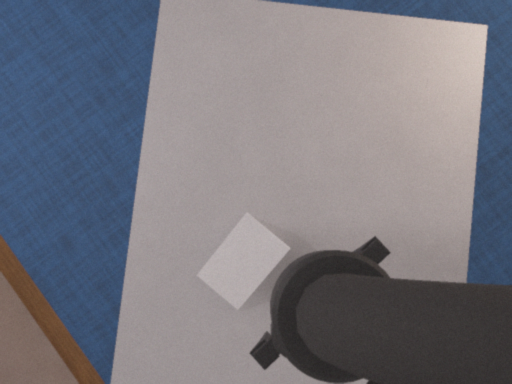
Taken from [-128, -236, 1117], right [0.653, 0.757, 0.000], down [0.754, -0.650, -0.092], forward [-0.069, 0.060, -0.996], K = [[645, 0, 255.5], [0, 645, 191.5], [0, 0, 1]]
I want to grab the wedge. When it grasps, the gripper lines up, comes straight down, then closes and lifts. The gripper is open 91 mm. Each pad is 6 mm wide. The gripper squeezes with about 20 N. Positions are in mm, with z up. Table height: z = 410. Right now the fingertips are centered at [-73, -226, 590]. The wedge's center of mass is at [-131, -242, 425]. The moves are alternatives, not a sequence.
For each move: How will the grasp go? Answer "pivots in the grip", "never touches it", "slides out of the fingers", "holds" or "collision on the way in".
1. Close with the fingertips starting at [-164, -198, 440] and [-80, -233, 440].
slides out of the fingers
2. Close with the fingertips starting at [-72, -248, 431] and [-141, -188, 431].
slides out of the fingers
